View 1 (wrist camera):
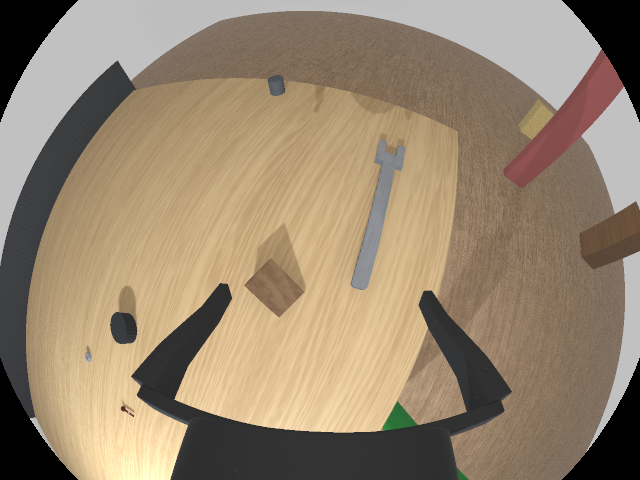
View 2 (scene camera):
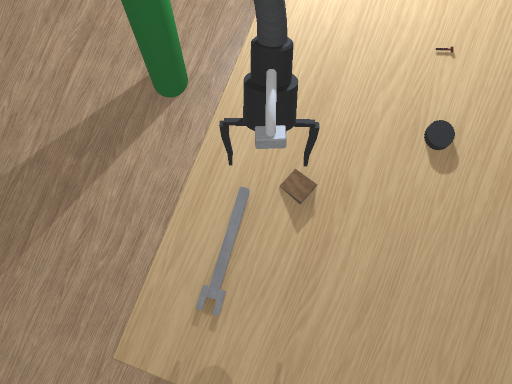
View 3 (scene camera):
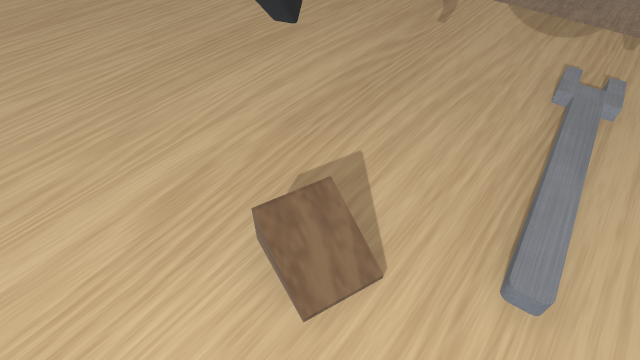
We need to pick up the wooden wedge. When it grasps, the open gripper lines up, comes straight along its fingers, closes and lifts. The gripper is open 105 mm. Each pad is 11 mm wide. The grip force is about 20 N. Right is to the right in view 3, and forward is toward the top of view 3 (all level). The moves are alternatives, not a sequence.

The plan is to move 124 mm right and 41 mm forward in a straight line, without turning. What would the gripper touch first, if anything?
Nothing

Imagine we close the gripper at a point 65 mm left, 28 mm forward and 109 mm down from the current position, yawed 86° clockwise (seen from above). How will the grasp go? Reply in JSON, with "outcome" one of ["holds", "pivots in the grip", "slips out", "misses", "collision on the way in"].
{"outcome": "slips out"}

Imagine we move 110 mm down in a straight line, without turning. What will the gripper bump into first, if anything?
The wooden wedge

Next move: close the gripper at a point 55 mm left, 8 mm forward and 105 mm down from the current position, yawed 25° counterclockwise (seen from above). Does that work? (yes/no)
no

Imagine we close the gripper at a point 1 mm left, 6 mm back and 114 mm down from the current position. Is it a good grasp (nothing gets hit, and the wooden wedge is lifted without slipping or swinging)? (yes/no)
no

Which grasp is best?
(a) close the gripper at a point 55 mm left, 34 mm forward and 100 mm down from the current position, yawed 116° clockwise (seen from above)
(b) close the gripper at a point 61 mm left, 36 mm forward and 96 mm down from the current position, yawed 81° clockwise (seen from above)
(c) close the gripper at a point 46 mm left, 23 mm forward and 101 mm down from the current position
(a)

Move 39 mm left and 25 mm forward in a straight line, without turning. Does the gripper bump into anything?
No.
